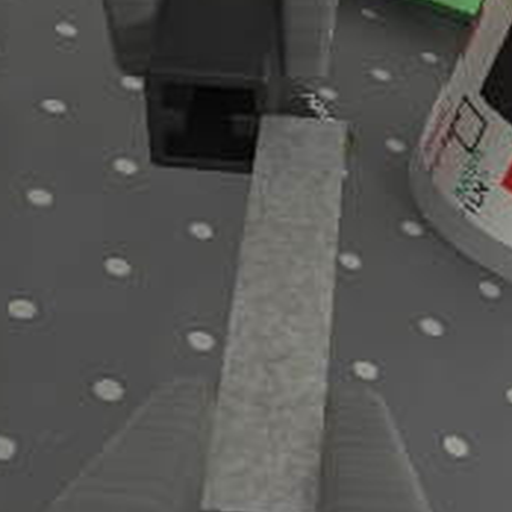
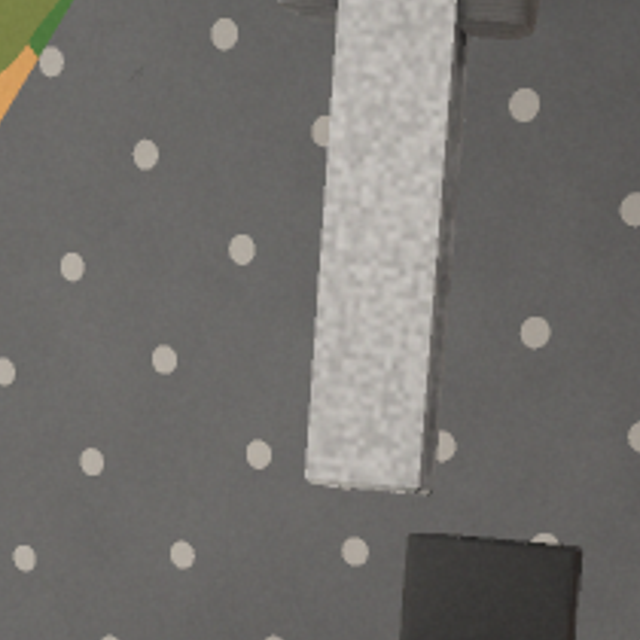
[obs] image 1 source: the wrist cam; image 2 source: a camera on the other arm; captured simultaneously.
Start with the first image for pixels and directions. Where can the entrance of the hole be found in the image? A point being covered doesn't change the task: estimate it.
[207, 124]

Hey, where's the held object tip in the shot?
[303, 148]

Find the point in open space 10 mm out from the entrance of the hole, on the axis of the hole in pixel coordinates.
[198, 169]

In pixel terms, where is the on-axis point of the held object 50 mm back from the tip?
[271, 427]

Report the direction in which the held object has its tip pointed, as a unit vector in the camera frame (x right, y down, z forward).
[0.05, -0.75, 0.66]

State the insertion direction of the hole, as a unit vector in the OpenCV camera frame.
[0.05, -0.75, 0.66]

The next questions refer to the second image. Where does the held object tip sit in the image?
[372, 490]

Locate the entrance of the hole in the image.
[500, 540]

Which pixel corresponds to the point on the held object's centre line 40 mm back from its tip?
[401, 101]

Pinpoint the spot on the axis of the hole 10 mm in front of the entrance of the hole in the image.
[508, 445]

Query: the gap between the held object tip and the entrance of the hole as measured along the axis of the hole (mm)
4.0 mm

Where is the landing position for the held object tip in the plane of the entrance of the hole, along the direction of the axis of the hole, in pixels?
[369, 528]

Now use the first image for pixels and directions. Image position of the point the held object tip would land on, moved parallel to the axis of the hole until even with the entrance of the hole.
[305, 131]

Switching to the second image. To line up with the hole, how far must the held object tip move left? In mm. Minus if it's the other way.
-13.9

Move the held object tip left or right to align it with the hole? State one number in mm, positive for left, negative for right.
-13.9

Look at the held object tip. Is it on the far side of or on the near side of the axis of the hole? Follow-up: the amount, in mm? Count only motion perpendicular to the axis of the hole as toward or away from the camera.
far side, 1.6 mm

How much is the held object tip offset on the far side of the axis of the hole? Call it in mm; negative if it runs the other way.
1.6

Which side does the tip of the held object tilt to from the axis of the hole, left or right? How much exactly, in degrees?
0°
